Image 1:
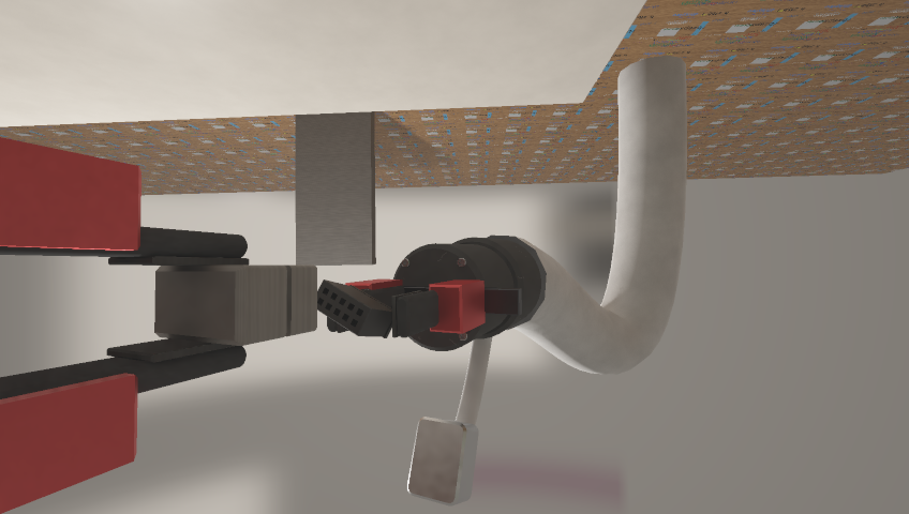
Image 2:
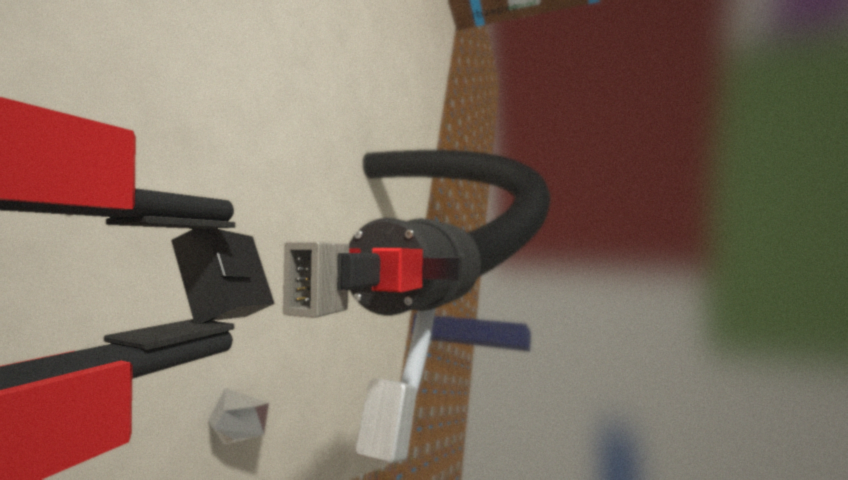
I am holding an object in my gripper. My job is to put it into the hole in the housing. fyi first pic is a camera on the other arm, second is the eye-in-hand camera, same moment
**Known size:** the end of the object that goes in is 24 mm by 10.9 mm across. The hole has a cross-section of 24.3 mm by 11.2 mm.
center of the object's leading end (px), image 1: [339, 306]
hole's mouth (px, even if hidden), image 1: [276, 296]
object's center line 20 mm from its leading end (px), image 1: [367, 310]
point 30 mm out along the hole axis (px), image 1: [344, 290]
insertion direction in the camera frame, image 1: [-0.40, -0.02, -0.92]
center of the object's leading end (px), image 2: [250, 276]
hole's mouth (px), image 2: [299, 279]
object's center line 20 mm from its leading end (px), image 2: [203, 273]
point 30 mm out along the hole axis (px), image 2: [240, 284]
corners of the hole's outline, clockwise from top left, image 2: [289, 249], [311, 249], [310, 309], [288, 307]
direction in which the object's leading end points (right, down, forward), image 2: [0.19, 0.13, 0.97]
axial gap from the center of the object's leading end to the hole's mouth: 31 mm
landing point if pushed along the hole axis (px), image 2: [311, 271]
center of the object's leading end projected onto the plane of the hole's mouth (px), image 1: [267, 316]

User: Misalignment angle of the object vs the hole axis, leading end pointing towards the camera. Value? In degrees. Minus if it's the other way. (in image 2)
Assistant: -10.8

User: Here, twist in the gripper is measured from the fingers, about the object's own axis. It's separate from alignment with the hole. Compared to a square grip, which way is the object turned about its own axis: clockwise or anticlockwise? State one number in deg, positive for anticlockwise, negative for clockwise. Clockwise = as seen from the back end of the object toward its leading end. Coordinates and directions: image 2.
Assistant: +24.3

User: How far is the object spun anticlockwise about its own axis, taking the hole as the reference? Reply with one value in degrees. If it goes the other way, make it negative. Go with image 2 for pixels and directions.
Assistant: +25.0

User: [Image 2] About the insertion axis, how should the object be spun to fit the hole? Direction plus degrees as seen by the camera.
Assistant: CW 25.0°

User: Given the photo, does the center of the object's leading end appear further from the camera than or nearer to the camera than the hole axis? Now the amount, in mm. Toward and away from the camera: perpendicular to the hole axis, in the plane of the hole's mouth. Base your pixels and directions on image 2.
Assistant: nearer, 6 mm

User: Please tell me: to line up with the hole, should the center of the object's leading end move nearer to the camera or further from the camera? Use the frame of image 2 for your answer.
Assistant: further

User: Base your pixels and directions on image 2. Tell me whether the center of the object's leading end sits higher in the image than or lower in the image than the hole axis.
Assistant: higher

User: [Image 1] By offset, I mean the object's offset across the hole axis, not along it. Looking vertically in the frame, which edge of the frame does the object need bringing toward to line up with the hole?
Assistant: The top edge

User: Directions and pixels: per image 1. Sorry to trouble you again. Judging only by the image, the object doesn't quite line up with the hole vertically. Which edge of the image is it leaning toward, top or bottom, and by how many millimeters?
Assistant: Bottom, 6 mm

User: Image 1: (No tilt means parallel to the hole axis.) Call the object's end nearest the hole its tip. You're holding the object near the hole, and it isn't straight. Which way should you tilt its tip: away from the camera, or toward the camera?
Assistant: away
